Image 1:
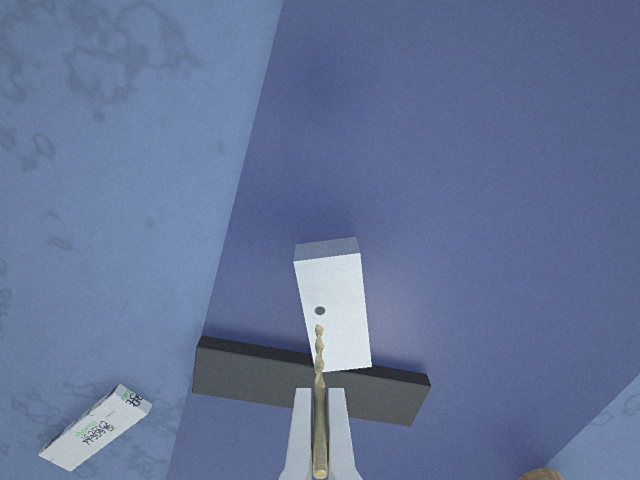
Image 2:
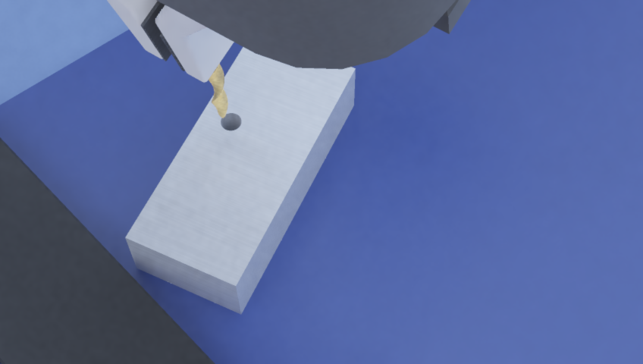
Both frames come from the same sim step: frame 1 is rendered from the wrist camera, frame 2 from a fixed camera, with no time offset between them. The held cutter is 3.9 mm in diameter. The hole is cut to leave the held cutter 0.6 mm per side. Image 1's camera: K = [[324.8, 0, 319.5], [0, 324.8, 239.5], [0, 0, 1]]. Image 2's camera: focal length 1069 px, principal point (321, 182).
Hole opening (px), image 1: (319, 310)
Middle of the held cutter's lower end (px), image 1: (319, 326)
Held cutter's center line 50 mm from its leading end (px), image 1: (320, 434)
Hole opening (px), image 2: (231, 121)
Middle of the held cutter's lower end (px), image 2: (221, 111)
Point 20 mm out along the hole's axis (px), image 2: (224, 75)
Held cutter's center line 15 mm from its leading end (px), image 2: (215, 75)
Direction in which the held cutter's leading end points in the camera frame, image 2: [0.00, 0.49, 0.87]
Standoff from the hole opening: 8.1 mm
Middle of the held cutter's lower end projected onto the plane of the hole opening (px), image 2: (224, 129)
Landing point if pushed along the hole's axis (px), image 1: (319, 315)
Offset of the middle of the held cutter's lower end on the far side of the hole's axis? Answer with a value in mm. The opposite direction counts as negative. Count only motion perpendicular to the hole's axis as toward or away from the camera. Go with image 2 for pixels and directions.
-1.8
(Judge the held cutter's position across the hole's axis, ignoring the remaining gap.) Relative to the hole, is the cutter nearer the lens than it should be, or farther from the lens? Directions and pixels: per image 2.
Nearer
